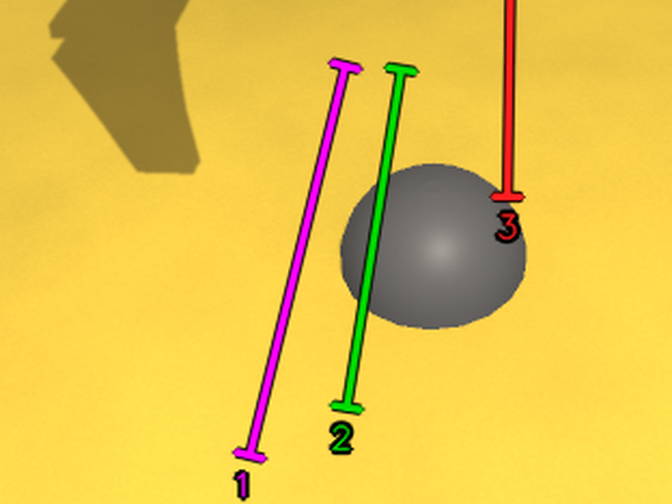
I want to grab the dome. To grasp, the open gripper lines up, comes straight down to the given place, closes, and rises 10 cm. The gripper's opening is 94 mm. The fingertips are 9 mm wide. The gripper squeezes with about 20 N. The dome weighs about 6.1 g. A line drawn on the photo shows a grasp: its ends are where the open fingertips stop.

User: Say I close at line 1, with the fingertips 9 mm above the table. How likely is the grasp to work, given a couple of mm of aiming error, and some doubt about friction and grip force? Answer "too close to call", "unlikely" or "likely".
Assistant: unlikely
